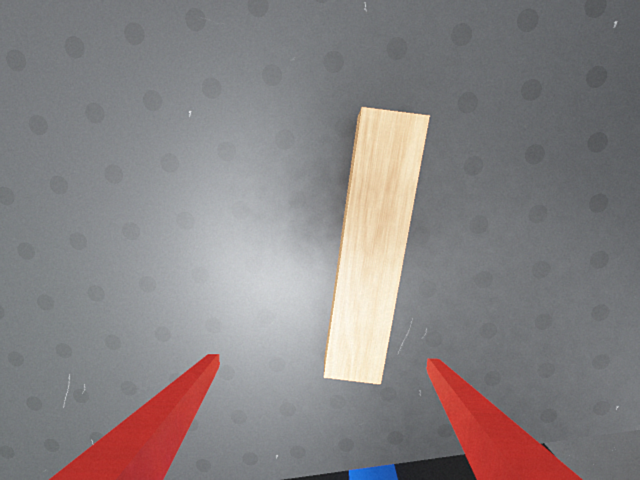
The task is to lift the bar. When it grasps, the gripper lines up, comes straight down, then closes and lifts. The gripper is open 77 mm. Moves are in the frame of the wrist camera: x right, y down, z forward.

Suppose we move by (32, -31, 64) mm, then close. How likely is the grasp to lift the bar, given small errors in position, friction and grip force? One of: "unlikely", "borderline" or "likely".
unlikely

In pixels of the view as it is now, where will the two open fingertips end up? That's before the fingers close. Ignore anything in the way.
(310, 262) and (439, 264)

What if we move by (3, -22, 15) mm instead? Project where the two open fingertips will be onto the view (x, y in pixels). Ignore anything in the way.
(240, 293) and (421, 296)

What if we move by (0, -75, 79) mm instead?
(262, 194) and (380, 195)

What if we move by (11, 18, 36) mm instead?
(266, 365) and (421, 368)

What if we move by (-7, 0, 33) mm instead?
(228, 330) and (386, 333)

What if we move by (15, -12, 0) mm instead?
(260, 327) and (468, 331)

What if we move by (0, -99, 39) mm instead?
(246, 132) and (397, 134)

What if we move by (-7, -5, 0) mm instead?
(200, 345) and (407, 349)

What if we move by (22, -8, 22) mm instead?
(286, 321) and (458, 324)
